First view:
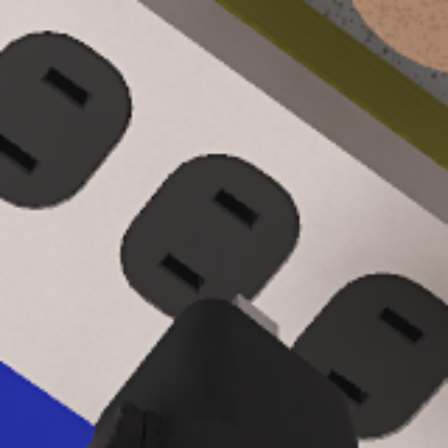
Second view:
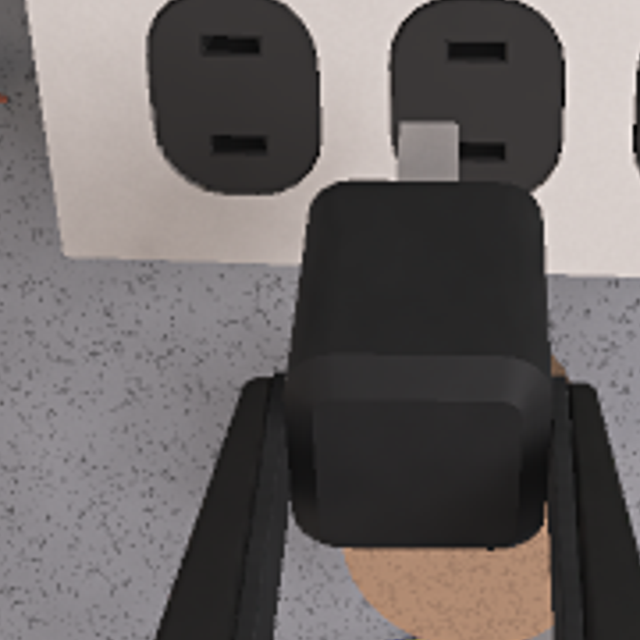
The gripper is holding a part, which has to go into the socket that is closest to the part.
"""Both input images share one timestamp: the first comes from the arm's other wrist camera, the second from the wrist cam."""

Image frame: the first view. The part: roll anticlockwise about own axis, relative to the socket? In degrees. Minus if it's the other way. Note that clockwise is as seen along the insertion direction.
-1.2
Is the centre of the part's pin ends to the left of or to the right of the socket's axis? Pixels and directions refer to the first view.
Right
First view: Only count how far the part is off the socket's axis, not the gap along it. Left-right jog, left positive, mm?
2.9 mm
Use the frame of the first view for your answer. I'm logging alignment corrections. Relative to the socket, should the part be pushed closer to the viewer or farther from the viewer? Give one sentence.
It should be pushed closer to the viewer.
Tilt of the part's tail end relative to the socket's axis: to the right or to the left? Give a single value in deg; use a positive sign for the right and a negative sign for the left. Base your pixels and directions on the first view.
1.2
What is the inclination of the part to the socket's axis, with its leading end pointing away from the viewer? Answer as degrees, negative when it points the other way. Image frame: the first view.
9.9
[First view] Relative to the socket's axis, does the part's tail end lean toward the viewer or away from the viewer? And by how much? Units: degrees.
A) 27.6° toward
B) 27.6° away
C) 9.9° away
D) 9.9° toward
D
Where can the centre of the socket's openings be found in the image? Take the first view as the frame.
(209, 241)
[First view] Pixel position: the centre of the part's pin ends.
(223, 352)
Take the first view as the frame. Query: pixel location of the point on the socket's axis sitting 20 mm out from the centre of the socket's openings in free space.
(202, 323)
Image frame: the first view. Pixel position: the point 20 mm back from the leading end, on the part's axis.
(222, 433)
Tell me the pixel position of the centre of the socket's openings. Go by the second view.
(476, 102)
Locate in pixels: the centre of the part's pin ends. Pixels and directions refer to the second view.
(429, 178)
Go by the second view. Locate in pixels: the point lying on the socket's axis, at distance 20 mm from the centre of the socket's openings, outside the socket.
(462, 168)
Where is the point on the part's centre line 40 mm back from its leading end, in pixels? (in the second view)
(420, 417)
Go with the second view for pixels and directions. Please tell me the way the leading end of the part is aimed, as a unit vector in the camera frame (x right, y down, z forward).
[0.01, -0.66, 0.75]
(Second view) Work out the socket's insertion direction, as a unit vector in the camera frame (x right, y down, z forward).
[0.08, -0.53, 0.84]
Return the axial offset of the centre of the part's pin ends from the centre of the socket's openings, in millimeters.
22.9 mm
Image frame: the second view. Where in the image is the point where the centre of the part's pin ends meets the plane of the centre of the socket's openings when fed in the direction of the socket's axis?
(448, 102)
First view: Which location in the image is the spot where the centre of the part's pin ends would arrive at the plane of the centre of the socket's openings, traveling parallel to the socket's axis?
(228, 254)
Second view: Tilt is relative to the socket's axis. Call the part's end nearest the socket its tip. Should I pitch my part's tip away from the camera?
Yes.
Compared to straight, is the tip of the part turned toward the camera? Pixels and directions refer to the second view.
Yes
